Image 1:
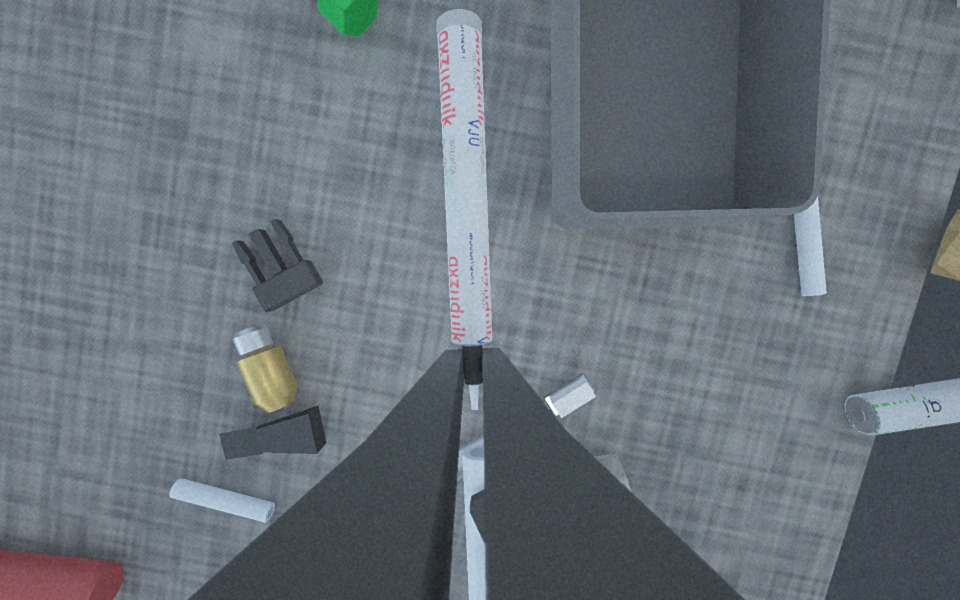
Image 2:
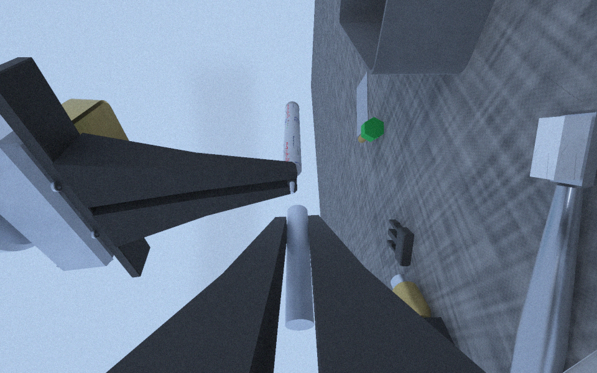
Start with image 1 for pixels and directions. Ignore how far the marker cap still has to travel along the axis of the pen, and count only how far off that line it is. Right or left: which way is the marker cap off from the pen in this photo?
It's off to the right.
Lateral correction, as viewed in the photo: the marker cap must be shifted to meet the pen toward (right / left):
Left
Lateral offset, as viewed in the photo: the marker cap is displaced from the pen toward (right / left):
Right
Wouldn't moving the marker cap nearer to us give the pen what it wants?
Yes
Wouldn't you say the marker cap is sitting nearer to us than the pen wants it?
No
